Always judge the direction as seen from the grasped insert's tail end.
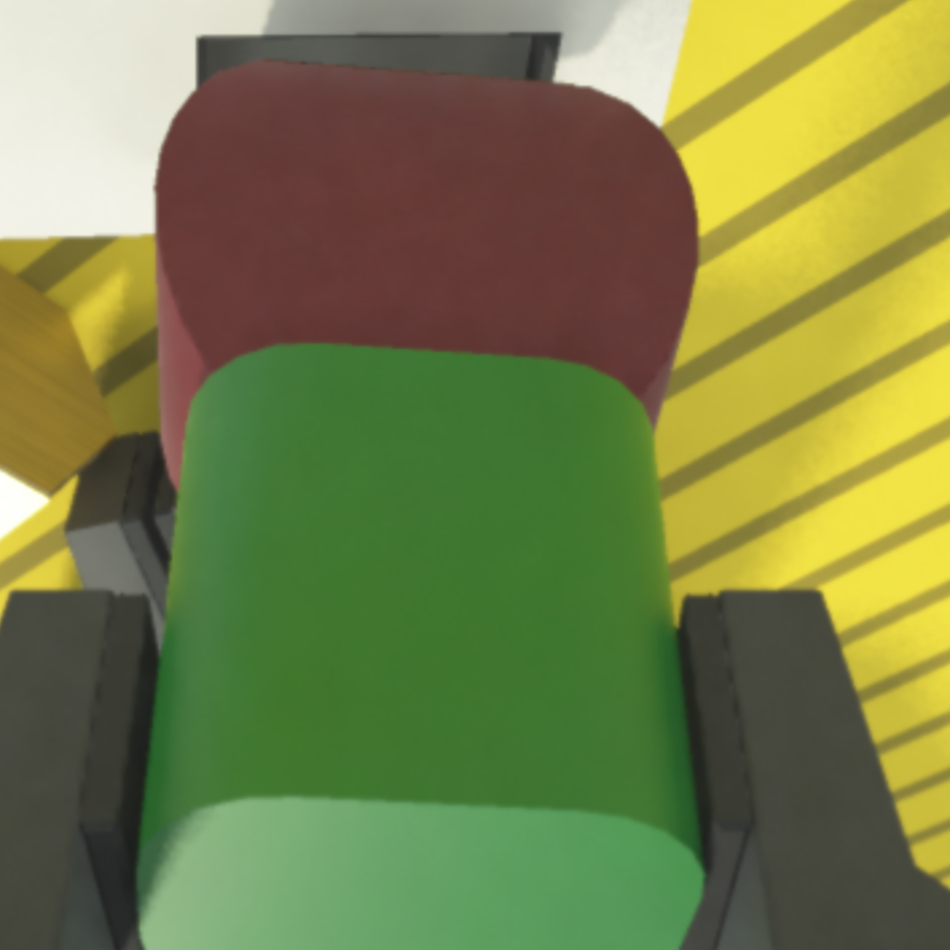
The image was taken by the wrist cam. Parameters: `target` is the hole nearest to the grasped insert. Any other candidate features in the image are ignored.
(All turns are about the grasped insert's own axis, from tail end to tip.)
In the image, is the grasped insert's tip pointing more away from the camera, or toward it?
away
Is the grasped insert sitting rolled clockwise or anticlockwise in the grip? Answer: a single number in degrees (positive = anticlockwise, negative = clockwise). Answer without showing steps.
-5.1
